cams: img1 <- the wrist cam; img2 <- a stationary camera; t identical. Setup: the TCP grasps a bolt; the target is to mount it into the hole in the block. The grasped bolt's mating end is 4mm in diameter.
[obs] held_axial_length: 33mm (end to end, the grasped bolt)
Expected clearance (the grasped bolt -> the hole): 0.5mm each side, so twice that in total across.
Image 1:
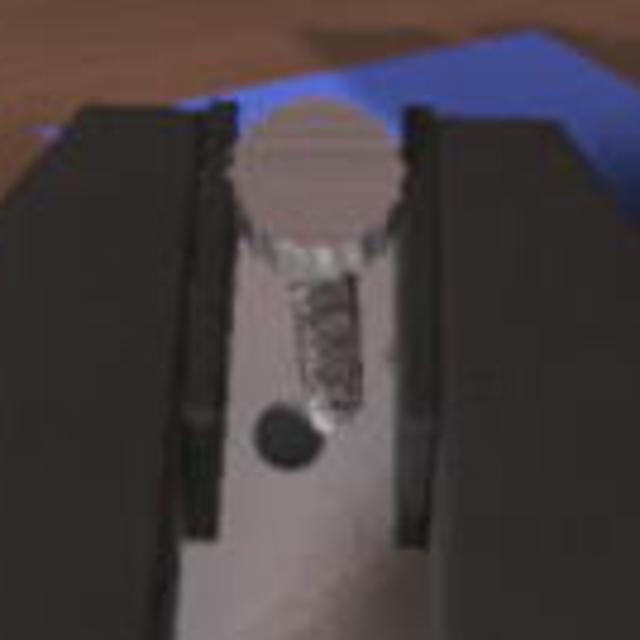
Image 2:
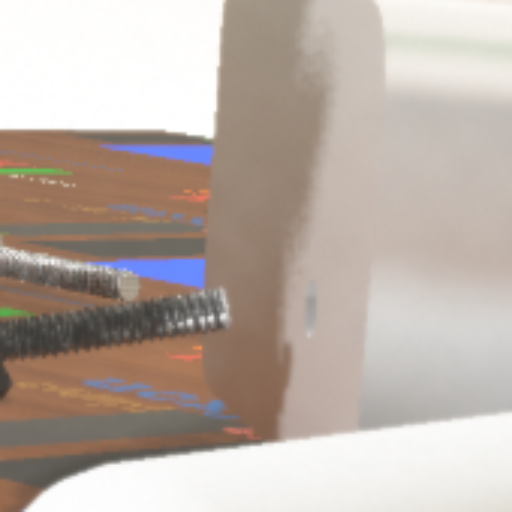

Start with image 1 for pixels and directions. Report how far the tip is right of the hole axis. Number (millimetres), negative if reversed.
3
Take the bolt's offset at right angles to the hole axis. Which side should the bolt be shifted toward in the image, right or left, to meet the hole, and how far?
Left, 3 mm
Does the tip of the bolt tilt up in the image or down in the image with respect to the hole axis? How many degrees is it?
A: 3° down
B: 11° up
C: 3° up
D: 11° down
D
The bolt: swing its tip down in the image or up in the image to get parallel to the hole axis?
Up
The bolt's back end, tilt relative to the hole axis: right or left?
Left
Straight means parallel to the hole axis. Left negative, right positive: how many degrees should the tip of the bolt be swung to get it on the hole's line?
-3°
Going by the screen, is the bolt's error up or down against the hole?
The error is up on the screen.
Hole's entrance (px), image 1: (289, 435)
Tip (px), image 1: (334, 405)
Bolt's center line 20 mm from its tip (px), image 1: (324, 274)
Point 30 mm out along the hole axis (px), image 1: (288, 339)
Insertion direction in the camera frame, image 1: [-0.01, 0.26, 0.97]
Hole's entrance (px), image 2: (310, 308)
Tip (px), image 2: (224, 308)
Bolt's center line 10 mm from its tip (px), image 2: (115, 325)
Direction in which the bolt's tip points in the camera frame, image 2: [0.96, -0.19, 0.22]
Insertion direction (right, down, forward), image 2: [0.97, 0.01, 0.23]
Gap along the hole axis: 7 mm
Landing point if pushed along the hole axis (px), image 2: (303, 313)
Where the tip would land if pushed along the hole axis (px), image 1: (332, 425)
